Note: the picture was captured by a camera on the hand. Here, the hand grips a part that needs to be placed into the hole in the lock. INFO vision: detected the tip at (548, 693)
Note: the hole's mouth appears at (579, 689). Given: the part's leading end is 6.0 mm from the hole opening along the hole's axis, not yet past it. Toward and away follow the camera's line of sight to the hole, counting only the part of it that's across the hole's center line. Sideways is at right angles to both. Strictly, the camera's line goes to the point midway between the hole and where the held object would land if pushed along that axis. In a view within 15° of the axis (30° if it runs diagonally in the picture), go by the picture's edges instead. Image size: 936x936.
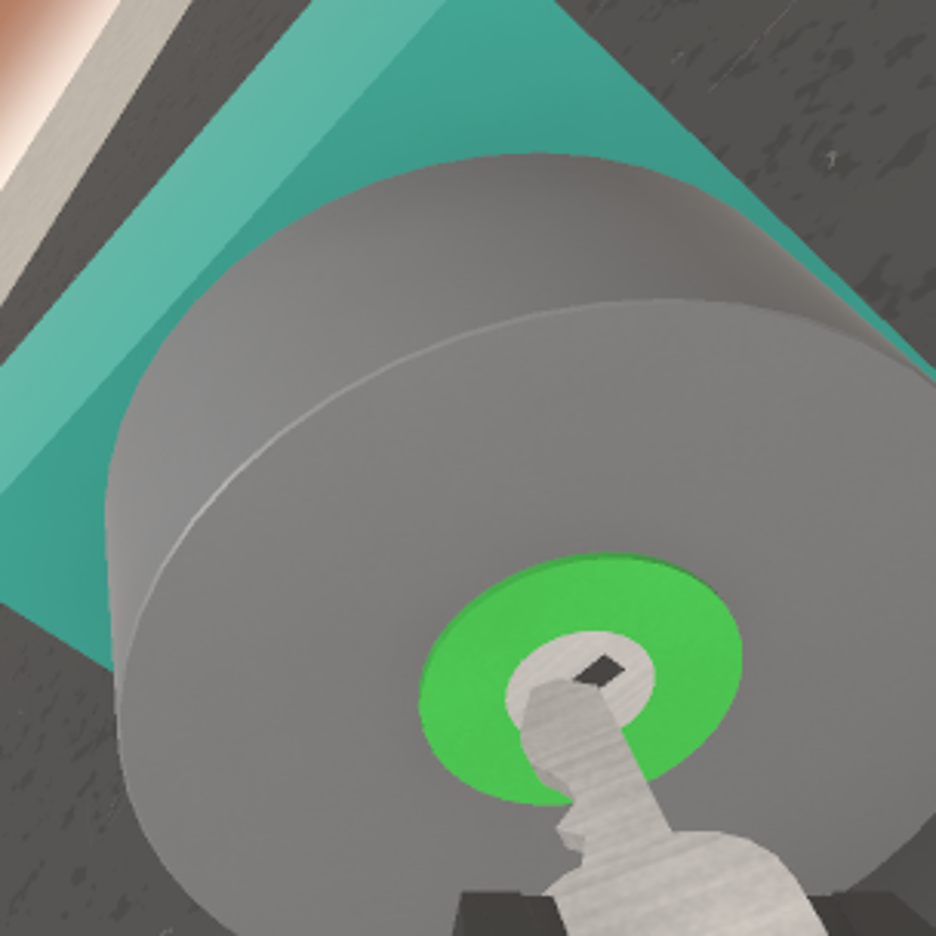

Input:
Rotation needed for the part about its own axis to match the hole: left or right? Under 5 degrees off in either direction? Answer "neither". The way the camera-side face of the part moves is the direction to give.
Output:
Left
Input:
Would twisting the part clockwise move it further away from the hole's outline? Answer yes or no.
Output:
Yes
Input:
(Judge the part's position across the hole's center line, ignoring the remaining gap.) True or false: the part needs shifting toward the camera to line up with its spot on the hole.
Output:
False
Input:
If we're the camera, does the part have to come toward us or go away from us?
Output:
away from us
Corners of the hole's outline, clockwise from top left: (534, 708), (604, 653), (625, 669), (555, 723)
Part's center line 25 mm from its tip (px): (642, 896)
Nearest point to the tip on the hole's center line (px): (599, 729)
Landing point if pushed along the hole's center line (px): (530, 653)
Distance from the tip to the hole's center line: 0.72 cm
